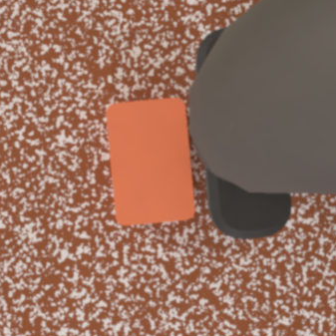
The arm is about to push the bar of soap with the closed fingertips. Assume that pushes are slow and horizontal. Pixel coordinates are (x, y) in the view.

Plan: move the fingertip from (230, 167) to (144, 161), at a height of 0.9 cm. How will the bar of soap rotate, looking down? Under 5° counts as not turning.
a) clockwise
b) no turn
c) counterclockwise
b
